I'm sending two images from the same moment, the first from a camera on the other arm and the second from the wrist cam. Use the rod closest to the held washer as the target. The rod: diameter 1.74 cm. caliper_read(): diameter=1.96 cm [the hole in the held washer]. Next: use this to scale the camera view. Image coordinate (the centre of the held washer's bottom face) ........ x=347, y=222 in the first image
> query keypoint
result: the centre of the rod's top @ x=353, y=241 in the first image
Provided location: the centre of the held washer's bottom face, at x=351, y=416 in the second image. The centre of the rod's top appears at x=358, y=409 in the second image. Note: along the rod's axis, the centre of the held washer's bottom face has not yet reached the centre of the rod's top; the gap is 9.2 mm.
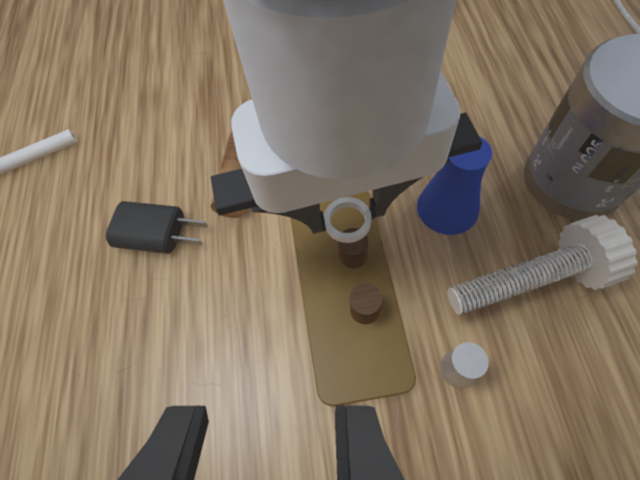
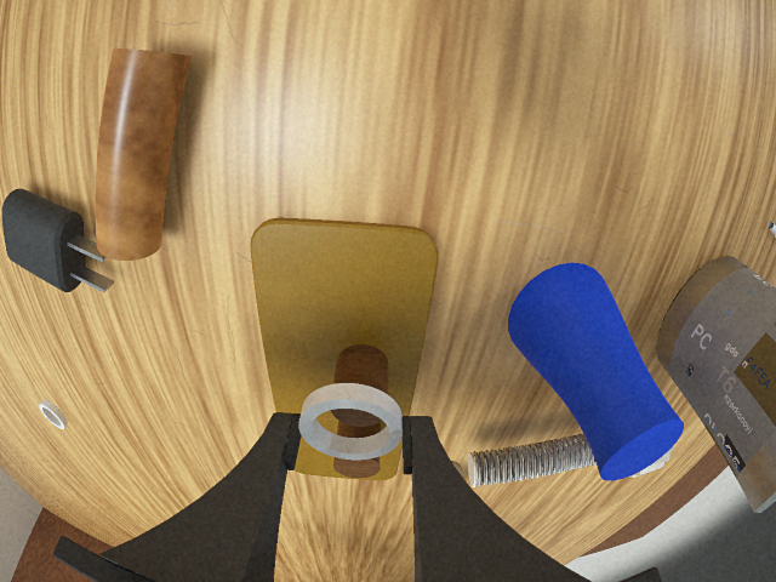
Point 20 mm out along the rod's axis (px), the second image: x=354, y=467
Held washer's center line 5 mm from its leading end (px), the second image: x=350, y=431
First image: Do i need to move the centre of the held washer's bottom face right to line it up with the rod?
Yes
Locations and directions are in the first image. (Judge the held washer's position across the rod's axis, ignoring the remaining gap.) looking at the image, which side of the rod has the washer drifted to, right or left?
left
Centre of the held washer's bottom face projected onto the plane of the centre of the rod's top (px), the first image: x=347, y=229
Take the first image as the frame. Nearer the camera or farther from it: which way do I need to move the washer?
Nearer the camera.
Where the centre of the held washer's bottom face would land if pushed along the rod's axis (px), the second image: x=354, y=391
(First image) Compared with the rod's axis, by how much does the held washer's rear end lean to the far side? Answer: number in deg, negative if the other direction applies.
0
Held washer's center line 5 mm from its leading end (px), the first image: x=347, y=217
